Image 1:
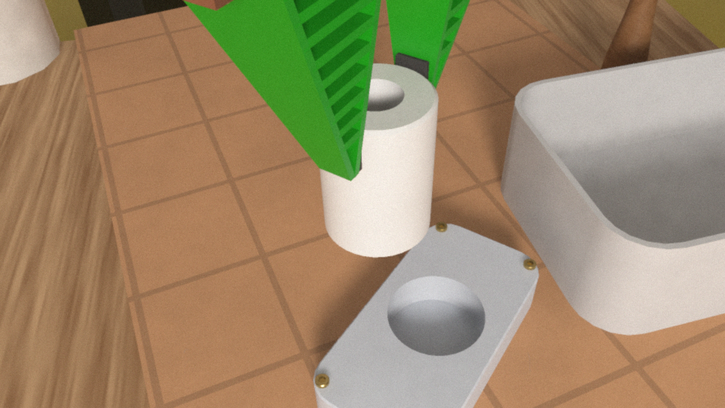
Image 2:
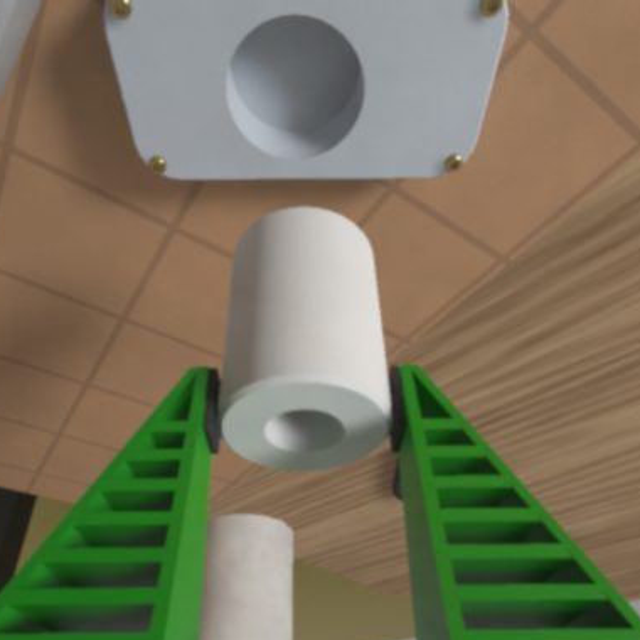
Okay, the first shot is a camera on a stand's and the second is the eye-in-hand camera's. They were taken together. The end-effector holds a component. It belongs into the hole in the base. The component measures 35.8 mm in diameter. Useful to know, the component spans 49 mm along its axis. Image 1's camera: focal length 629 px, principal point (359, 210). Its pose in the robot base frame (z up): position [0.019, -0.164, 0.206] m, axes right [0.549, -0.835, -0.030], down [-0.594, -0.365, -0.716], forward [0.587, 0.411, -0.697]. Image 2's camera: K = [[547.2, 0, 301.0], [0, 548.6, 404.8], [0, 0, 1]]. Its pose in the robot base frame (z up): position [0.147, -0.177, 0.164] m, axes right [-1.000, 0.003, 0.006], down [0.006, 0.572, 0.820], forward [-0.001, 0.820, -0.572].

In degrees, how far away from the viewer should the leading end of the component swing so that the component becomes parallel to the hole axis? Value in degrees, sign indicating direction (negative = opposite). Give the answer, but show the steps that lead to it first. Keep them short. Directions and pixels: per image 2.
Leading end at (303, 267)
30 mm back along its center line: (304, 358)
If it were straight, that would be at (304, 358)
The difference has a component of 0.0 px toward the viewer
At about 2.87 px/mm, that's 0.0 / 2.87 = 0.0 mm
Its back end leans asin(0.0 / 30) = 0° that way
Answer: 0

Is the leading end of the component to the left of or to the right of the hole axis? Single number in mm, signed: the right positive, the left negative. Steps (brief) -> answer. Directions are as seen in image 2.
Leading end at (303, 267), hole at (295, 94)
Gap along the axis ≈ 38.9 mm
Pushed straight in, it lands at (302, 178)
Its miss has a component of 6.2 px to the right
Scale that way ≈ 3.59 px/mm
Offset = 6.2 / 3.59 = 1.7 mm
Answer: +1.7

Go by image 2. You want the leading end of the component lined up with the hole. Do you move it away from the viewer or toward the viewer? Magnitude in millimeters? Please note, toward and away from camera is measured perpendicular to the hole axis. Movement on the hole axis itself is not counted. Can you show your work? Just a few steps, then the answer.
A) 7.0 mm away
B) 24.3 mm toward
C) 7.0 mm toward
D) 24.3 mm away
Image 2: leading end at (303, 267), hole at (295, 94)
Image 1: leading end at (377, 217), hole at (436, 313)
Let g be the gap along the axis, d the offset away from image 2's camera, and s the offset to the right in image 2
s ≈ 1.7 mm
In image 2 it looks 38.4 mm out along the axis: 0.43 g + 0.9 d - 0.01 s = 38.4
In image 1 it looks 29.9 mm out along the axis: 0.6 g + 0.33 d - 0.73 s = 29.9
Solving: g = 38.6 mm, d = 24.3 mm
Answer: B
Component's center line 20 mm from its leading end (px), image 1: (376, 173)
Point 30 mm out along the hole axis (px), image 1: (440, 260)
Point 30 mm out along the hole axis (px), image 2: (295, 159)
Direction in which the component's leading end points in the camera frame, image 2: [0.00, -0.82, 0.57]
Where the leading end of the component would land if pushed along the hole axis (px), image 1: (378, 289)
